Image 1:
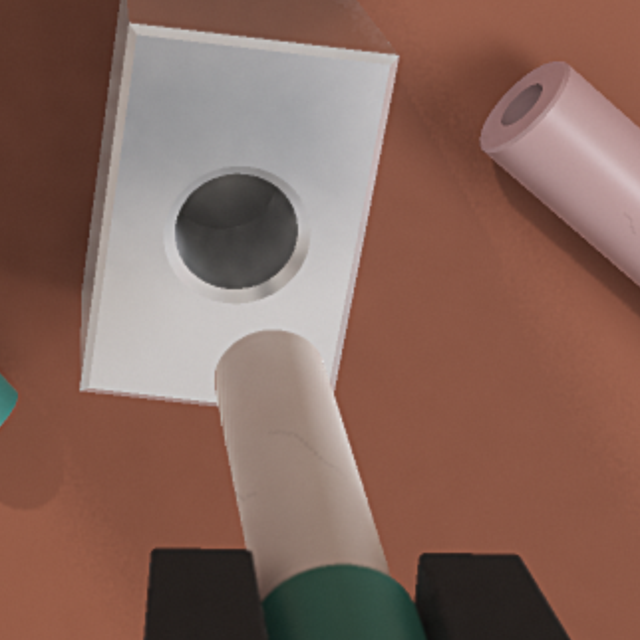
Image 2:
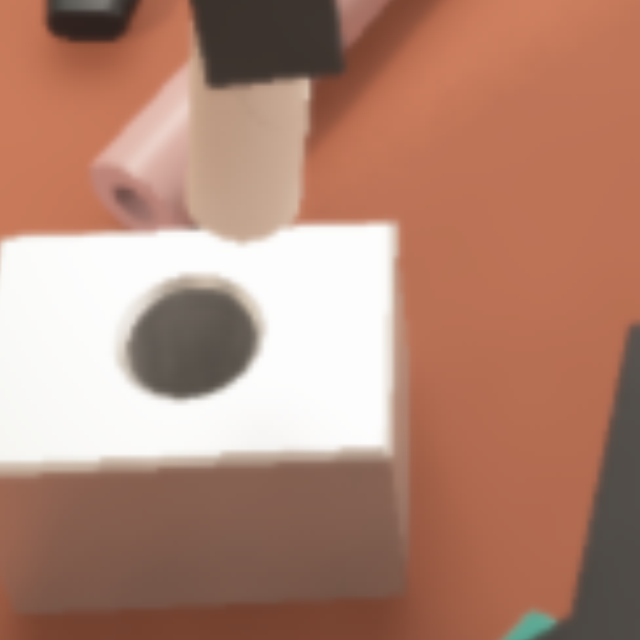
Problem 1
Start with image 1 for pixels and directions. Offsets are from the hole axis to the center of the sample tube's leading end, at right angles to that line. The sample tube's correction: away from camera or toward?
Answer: Toward the camera.

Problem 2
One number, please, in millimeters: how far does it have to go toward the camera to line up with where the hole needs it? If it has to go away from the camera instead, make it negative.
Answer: +8.0 mm

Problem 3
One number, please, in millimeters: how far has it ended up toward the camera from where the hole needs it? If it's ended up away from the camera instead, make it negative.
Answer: -8.0 mm

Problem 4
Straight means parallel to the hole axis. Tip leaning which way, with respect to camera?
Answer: Toward the camera.
